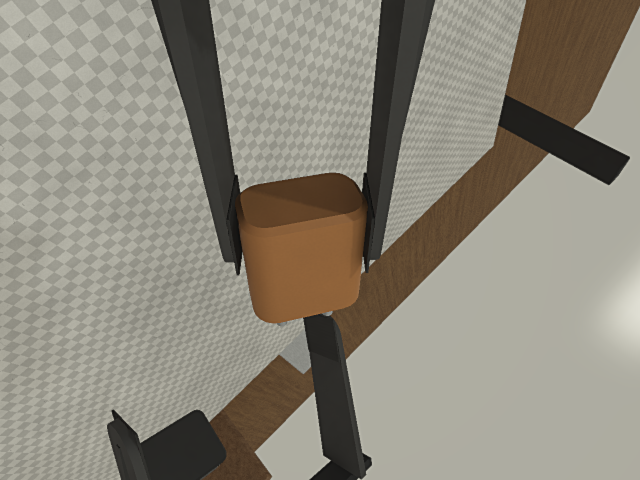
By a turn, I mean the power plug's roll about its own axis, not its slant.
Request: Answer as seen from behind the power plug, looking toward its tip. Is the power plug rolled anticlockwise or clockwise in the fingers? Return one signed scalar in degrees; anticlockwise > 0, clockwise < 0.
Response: 14
